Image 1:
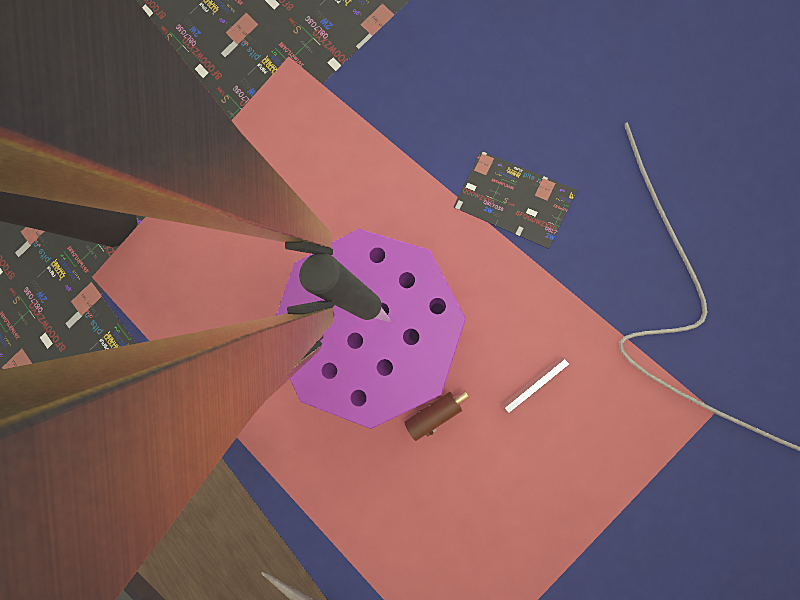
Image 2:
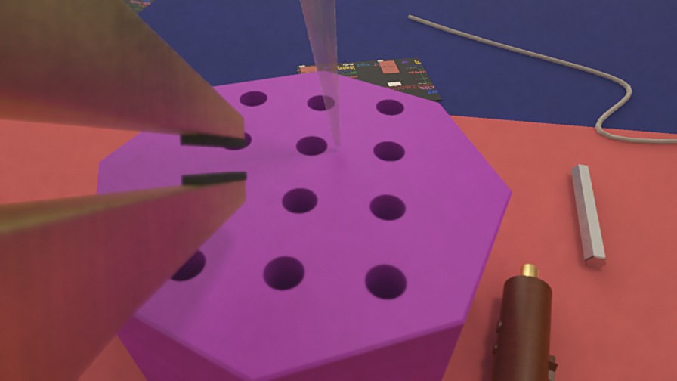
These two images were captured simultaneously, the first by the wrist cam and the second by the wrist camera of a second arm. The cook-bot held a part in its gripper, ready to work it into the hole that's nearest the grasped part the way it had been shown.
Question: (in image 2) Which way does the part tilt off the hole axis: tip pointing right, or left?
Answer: right

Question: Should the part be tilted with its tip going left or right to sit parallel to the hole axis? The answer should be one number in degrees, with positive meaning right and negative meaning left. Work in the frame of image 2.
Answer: -7

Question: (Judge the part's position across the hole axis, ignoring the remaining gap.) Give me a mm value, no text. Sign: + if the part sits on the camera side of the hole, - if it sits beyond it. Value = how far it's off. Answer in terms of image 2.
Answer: 2.3

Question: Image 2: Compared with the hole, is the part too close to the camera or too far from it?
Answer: Too close

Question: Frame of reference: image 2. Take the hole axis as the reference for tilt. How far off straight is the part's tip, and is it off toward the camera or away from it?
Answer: 4°, toward the camera
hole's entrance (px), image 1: [381, 310]
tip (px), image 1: [389, 320]
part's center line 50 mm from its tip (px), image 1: [369, 307]
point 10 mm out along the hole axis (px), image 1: [378, 309]
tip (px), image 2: [337, 144]
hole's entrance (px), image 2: [311, 145]
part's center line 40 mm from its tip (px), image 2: [321, 30]
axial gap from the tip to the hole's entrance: 0.22 cm
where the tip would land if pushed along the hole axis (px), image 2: [337, 149]
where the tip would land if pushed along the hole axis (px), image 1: [390, 320]
